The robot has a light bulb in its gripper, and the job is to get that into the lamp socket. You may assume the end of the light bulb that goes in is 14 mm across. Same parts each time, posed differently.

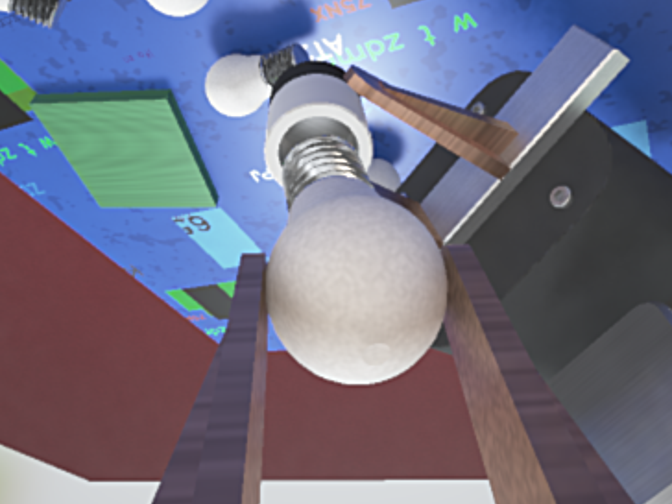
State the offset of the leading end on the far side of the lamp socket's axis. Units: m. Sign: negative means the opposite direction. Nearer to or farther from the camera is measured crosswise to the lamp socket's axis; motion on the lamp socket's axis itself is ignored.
-0.0033

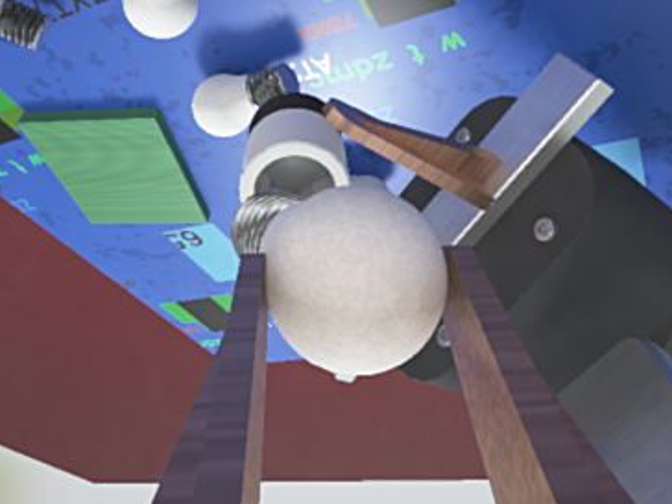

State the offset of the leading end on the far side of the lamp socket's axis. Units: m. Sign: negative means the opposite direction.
0.0000

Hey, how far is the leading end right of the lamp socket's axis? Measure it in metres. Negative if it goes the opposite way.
-0.0045

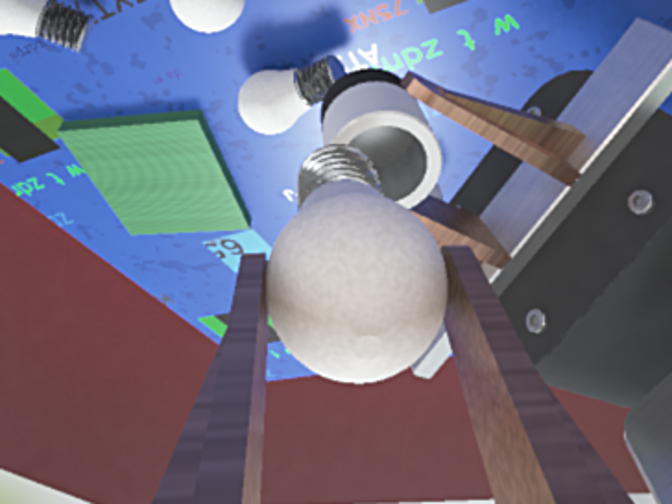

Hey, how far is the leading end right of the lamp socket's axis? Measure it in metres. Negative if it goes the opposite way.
-0.0086

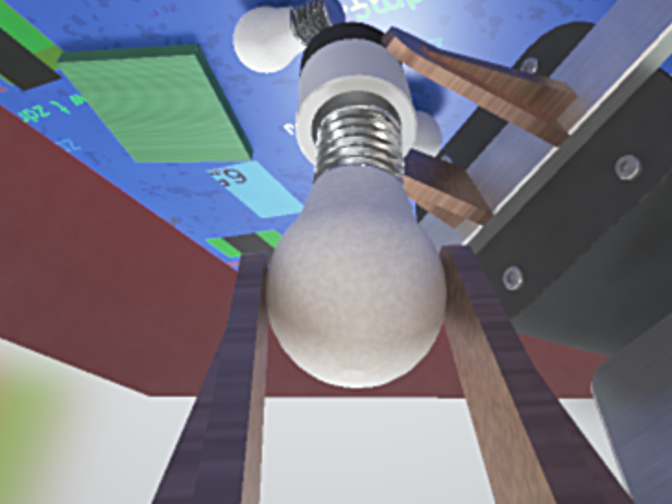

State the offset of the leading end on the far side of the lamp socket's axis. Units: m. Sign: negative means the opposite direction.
-0.0019

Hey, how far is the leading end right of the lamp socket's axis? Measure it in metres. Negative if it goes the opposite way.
+0.0006

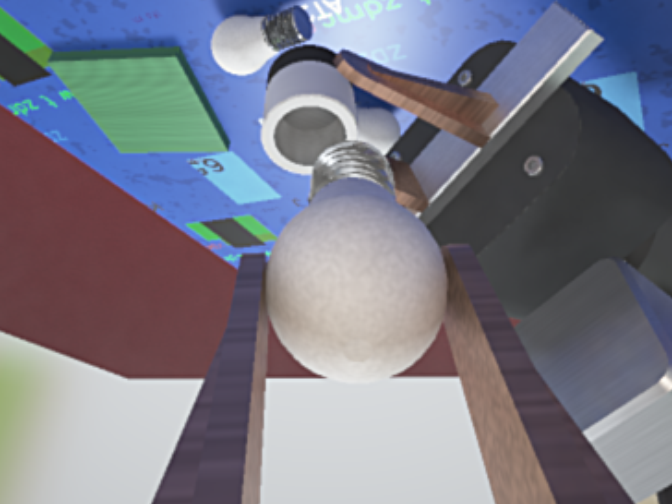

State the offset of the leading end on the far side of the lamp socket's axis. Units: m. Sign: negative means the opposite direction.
-0.0079

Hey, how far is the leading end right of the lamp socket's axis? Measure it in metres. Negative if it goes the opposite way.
+0.0074

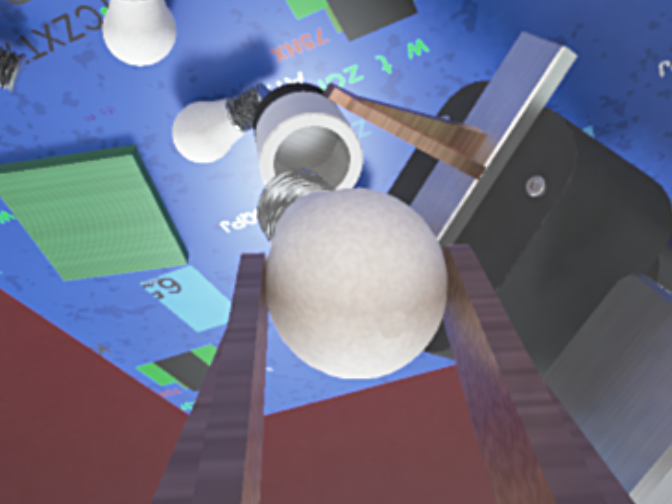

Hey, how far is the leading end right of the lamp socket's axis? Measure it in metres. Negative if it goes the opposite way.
-0.0056

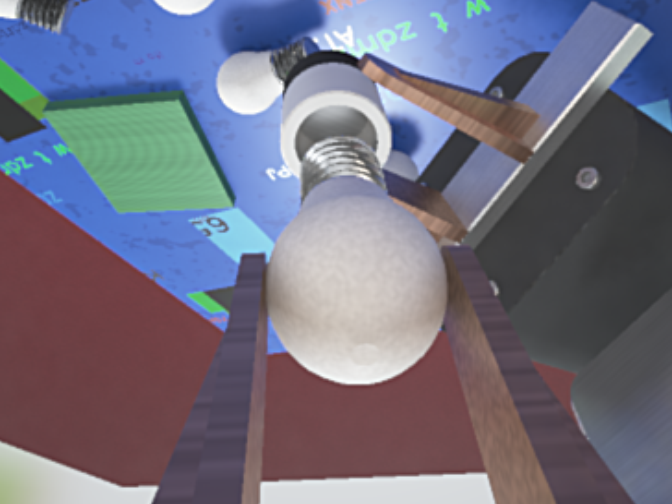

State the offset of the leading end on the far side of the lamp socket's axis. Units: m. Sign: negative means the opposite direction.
0.0000

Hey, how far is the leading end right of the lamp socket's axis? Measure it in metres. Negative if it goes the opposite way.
0.0000

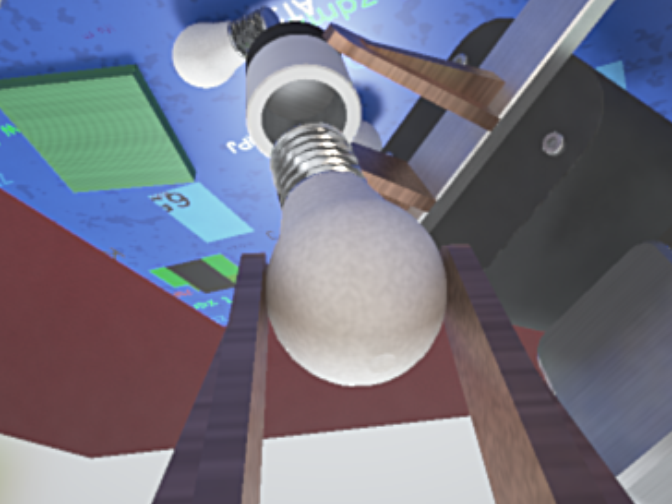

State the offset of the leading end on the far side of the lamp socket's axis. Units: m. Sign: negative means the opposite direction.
+0.0019

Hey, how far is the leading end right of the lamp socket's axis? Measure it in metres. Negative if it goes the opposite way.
-0.0004
